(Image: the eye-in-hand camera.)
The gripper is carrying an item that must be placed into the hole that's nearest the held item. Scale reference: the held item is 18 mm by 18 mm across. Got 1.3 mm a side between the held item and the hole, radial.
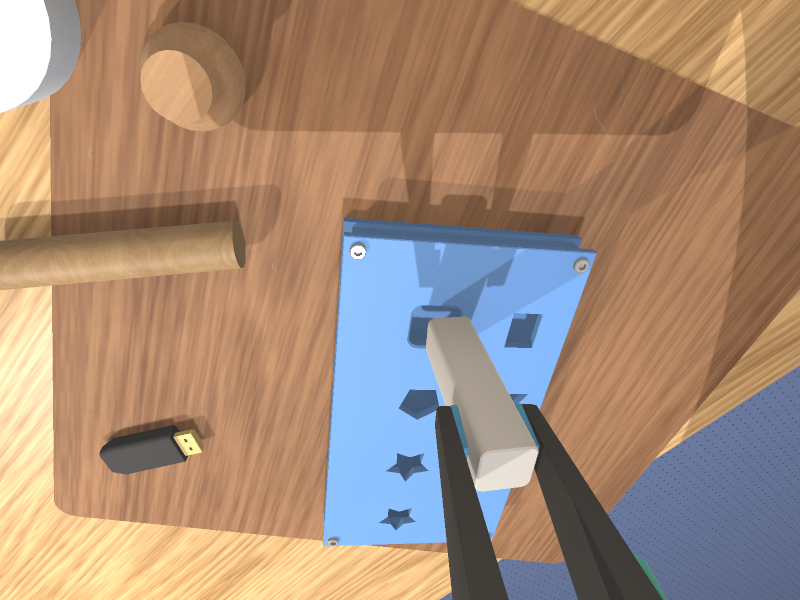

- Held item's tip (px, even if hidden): (447, 334)
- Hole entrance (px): (434, 327)
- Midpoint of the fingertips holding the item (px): (484, 411)
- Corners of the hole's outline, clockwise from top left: (414, 305), (462, 308), (454, 347), (407, 346)
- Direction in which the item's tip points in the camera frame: [-0.17, -0.52, 0.84]
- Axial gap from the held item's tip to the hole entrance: 4.4 mm
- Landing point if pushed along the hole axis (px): (445, 328)
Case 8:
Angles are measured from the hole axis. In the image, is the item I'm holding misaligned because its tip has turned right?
No
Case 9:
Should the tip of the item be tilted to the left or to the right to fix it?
The tip should be tilted to the right.
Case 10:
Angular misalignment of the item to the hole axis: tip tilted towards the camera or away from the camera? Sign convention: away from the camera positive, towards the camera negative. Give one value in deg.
-1
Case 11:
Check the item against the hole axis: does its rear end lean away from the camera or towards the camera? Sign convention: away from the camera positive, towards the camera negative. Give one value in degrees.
1
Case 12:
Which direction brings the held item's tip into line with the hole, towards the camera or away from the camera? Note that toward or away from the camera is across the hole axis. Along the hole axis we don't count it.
Towards
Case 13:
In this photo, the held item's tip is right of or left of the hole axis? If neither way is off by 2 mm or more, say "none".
Right
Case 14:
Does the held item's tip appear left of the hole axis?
No
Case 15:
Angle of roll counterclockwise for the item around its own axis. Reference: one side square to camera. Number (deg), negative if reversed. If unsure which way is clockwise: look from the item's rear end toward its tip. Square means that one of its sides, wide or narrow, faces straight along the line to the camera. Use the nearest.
-25
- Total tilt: 4°
